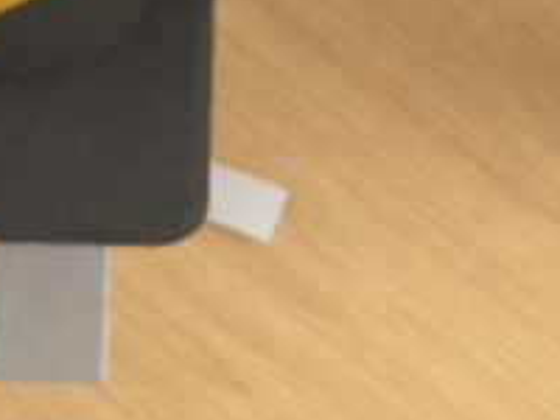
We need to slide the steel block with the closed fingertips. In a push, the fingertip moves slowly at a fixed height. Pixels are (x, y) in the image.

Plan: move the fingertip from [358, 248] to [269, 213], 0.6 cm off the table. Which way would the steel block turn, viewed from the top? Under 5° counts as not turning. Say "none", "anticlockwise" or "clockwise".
none
